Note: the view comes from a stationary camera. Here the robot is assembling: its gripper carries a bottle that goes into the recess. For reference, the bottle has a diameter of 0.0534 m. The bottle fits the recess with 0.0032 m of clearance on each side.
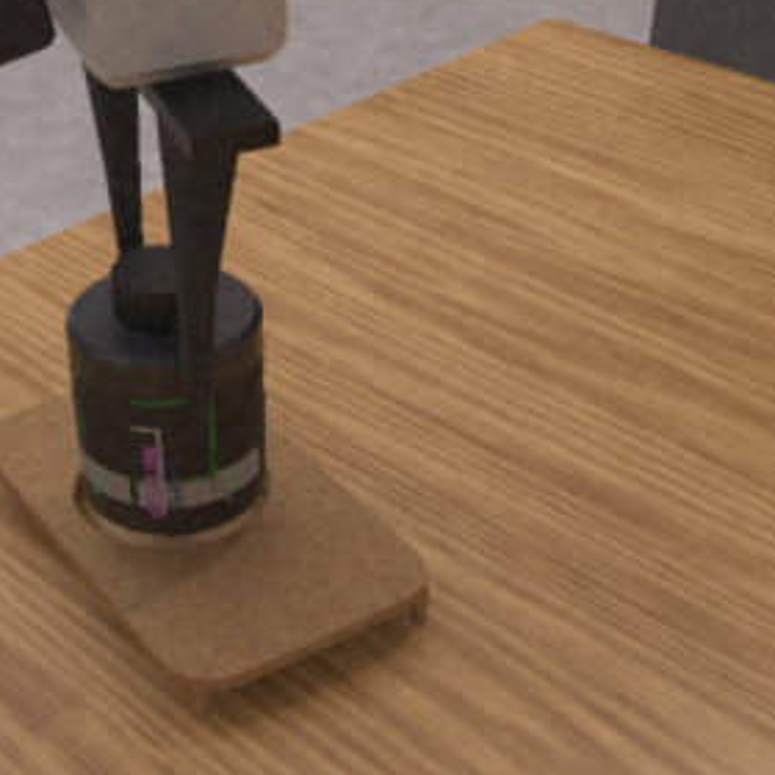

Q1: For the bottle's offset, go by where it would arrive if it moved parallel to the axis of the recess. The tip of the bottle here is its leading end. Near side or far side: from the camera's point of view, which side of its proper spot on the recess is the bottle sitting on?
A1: Near side
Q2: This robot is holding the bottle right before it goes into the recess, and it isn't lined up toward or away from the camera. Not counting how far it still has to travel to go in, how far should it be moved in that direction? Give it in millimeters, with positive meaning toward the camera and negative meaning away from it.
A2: -11 mm
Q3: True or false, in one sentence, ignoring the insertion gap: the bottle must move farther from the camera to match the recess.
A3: True, it must move farther from the camera.
